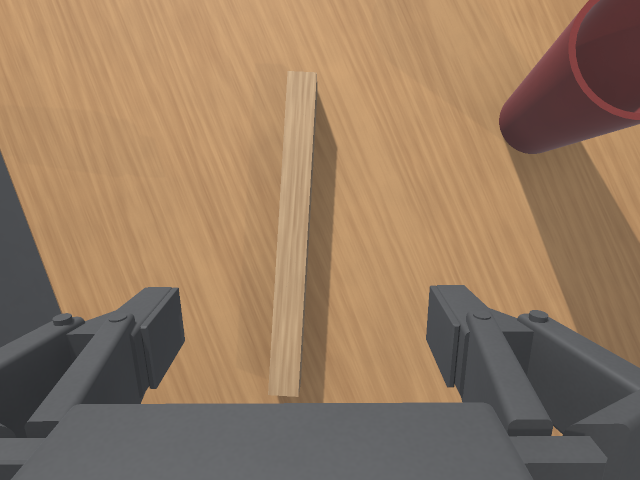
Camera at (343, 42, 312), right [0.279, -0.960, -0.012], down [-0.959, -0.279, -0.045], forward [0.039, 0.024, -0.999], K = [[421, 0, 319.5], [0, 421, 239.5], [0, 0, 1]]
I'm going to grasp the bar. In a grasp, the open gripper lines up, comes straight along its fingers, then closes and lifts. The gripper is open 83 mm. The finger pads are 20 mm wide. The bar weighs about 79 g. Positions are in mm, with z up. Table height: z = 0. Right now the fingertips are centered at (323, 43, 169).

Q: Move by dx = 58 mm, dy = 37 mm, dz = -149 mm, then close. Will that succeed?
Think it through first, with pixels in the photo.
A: Open fingertips: (228, 191) and (346, 190)
Their height above the table: 20 mm
Way in: clear.
The fingers overlap it by 14 mm from their tips.
Width at the pads: 20 mm
Once gripped, the pads press on it head-on.
Weight: about 79 g
Center of mass: (294, 232)
The pads can hold that.
Answer: Yes

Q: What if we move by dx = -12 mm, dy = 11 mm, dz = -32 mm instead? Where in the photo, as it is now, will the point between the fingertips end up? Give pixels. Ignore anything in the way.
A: (274, 323)

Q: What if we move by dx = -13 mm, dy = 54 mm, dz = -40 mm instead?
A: (181, 294)
